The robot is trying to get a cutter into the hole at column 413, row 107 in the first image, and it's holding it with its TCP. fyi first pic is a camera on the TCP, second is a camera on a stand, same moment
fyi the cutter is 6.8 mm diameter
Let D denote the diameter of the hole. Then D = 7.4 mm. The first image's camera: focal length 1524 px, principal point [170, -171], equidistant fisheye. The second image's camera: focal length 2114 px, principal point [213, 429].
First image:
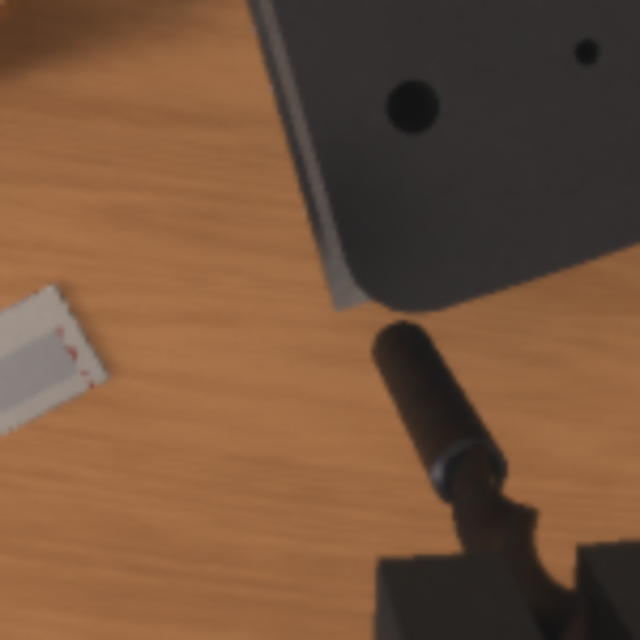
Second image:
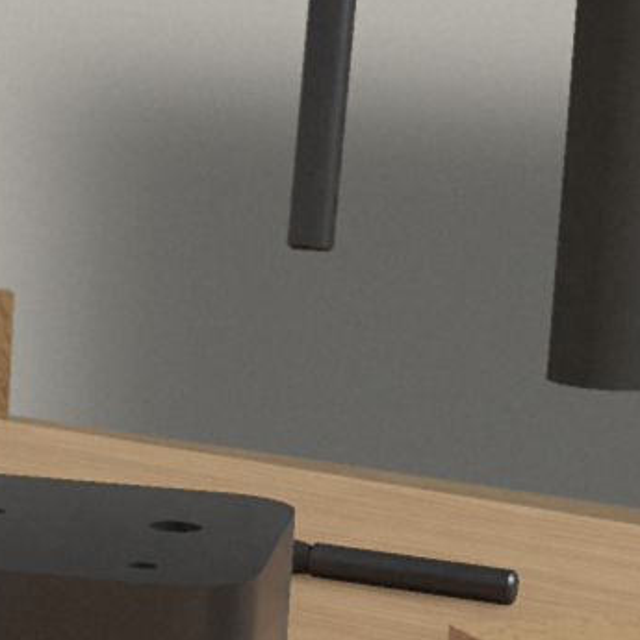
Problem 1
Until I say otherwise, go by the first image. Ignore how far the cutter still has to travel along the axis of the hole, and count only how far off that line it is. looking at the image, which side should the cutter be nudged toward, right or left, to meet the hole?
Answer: right
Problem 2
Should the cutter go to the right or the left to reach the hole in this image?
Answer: The right
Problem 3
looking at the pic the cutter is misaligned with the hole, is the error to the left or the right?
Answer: to the left
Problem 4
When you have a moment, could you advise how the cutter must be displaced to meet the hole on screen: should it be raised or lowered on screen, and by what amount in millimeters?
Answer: Raised, 25.0 mm
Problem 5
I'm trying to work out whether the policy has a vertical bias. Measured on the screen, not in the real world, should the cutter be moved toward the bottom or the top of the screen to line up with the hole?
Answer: Top
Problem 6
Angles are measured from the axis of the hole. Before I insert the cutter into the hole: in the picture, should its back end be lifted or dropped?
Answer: Lifted
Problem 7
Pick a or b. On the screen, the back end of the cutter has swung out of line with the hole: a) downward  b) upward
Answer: a
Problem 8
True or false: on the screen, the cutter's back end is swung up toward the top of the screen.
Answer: False
